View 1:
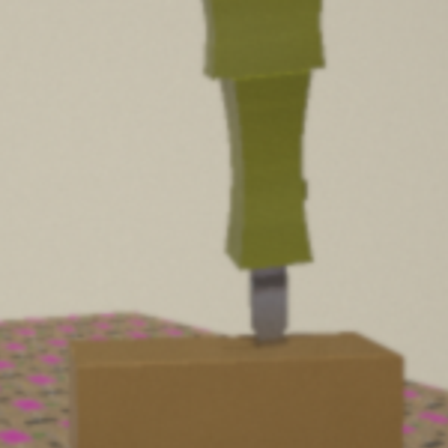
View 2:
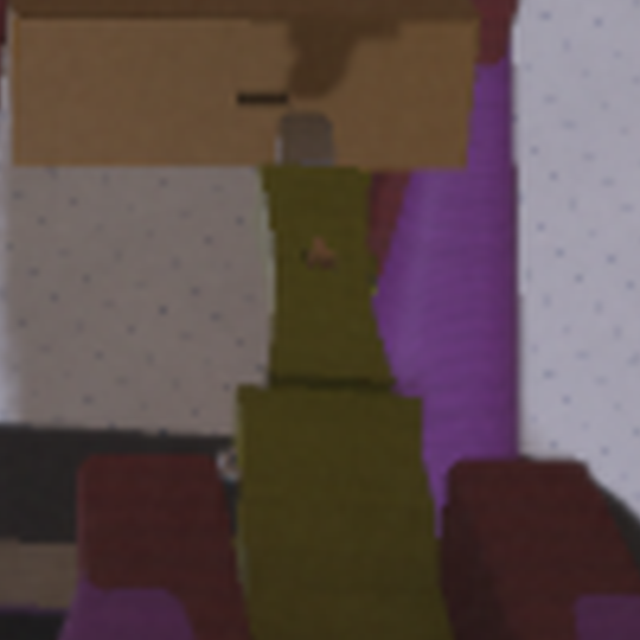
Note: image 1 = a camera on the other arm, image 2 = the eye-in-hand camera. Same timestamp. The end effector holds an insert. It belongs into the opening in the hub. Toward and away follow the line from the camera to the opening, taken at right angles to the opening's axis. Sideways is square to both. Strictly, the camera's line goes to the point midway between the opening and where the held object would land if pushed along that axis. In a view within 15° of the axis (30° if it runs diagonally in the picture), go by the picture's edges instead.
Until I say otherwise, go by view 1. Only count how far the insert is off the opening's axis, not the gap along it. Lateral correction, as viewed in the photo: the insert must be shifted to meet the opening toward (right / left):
Left
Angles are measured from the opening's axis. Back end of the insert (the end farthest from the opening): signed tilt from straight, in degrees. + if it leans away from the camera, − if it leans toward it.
-14°
